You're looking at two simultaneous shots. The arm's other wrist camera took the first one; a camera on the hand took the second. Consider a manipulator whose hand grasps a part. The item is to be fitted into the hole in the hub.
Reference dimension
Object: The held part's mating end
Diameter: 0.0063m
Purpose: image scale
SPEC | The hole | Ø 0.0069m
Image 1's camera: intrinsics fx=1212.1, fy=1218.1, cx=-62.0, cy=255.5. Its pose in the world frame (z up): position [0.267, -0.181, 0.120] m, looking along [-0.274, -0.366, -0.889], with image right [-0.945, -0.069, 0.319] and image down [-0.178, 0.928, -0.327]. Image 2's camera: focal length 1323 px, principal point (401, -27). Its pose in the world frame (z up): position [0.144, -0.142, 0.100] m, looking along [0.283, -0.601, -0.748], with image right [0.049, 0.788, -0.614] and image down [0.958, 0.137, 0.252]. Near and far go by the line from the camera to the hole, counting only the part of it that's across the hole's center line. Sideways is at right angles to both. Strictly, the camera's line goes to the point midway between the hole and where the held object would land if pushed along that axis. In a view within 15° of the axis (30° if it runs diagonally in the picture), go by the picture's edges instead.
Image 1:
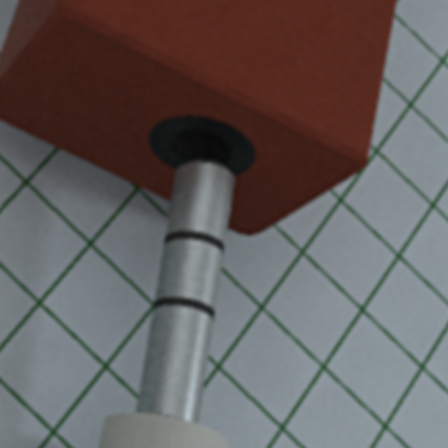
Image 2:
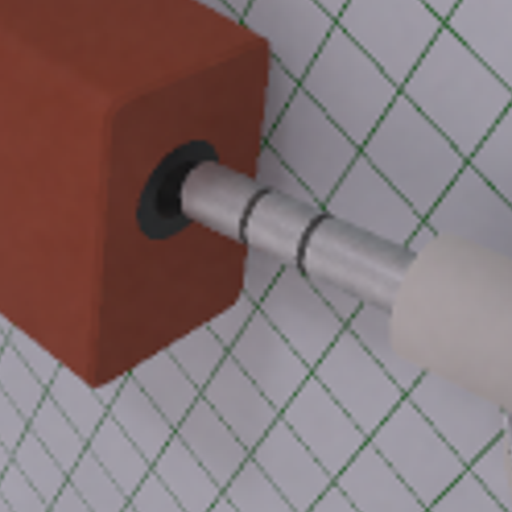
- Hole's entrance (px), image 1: (201, 147)
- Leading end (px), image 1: (206, 168)
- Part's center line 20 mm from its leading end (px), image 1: (179, 339)
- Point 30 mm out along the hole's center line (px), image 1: (138, 395)
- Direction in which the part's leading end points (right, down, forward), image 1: [0.22, -0.91, 0.36]
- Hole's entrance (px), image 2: (178, 189)
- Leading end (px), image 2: (195, 186)
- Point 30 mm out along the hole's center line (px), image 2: (394, 332)
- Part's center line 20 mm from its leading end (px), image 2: (344, 255)
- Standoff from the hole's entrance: 1.9 mm
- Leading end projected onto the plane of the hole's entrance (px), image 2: (182, 178)
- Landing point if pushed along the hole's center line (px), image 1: (209, 154)

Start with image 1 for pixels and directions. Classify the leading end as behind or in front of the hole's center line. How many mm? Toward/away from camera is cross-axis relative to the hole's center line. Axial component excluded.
0.9 mm behind

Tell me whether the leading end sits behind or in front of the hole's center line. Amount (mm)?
0.9 mm behind

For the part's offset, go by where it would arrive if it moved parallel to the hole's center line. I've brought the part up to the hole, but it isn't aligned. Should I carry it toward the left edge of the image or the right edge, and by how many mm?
The left edge, 1.1 mm

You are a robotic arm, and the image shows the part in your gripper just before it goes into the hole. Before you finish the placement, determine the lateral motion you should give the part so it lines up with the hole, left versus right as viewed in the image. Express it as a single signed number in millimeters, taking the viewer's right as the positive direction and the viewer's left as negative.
-1.1 mm

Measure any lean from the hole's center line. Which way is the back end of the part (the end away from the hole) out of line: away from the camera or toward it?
Away from the camera

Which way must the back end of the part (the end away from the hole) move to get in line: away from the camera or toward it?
Toward it

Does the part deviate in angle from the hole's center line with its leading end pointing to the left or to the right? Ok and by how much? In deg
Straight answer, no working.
4° left
